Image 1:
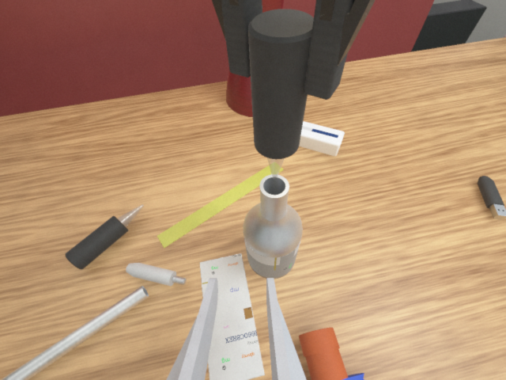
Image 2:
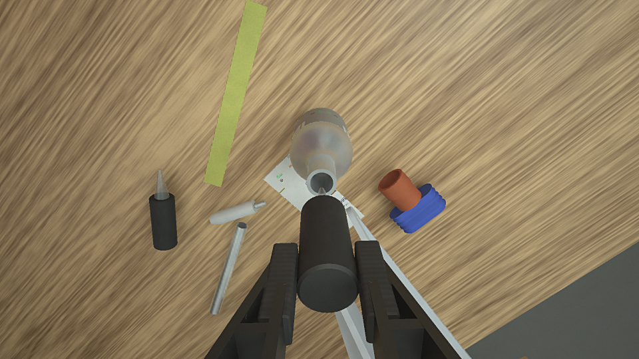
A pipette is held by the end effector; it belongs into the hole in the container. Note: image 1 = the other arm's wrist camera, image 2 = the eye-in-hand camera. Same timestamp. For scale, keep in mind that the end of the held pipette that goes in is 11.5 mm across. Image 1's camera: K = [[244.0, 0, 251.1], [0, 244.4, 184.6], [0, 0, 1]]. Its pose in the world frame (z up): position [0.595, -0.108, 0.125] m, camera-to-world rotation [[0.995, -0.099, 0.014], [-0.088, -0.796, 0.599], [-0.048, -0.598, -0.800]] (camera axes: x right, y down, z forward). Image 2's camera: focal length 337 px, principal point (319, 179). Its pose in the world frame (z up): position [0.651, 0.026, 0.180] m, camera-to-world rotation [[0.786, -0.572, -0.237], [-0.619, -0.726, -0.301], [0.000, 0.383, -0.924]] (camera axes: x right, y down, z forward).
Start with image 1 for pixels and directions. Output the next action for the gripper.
It's lined up and straight, so slide it straight in.
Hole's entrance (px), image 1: (274, 185)
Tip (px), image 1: (274, 177)
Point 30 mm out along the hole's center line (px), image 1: (276, 145)
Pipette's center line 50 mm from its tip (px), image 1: (279, 93)
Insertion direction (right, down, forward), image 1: [0.05, 0.60, 0.80]
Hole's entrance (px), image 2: (321, 183)
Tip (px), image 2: (321, 189)
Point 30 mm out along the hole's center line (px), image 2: (322, 209)
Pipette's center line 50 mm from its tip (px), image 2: (325, 248)
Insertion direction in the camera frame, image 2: [0.00, -0.38, 0.92]
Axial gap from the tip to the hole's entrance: 8 mm
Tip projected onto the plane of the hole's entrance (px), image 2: (321, 183)
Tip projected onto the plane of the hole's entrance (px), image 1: (274, 185)
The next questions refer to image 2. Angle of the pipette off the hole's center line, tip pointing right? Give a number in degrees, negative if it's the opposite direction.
-1
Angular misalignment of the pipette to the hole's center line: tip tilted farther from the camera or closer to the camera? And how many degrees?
Closer, 2°
